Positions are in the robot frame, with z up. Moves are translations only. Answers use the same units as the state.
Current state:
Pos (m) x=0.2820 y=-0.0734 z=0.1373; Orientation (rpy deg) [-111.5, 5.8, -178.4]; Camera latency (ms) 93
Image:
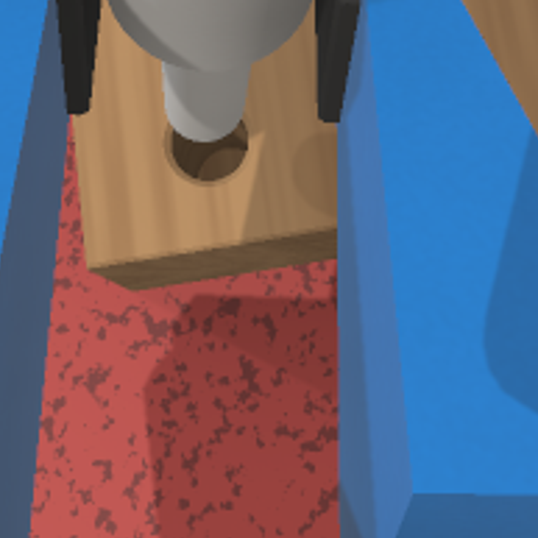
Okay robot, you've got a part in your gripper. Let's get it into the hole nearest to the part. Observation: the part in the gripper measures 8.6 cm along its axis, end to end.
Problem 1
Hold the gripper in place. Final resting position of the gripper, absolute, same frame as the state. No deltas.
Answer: x=0.2820 y=-0.0734 z=0.1373
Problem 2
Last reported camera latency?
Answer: 93 ms
